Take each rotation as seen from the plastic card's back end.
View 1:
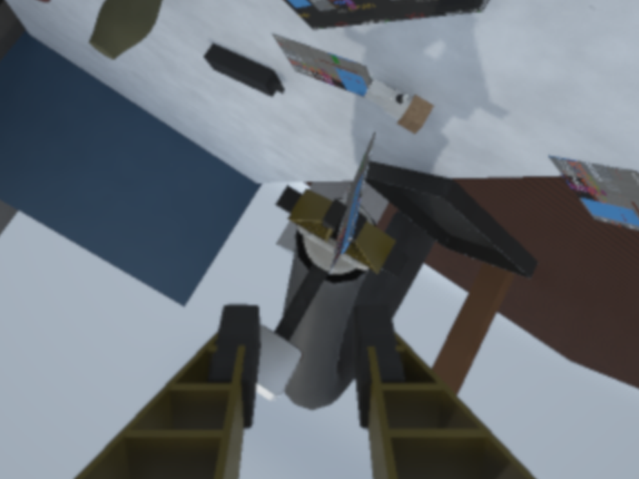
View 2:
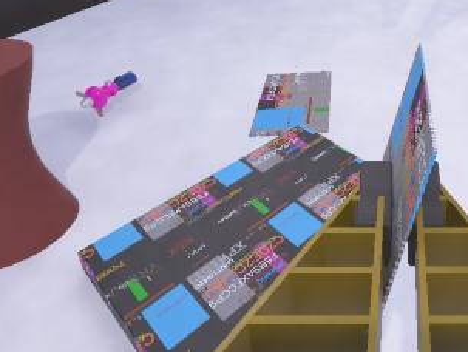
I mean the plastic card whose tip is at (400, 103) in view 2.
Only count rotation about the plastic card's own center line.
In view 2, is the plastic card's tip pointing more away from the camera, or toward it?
Away
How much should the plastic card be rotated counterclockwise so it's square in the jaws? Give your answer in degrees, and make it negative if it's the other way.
16.2
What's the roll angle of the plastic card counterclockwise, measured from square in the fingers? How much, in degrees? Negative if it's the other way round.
-16.2
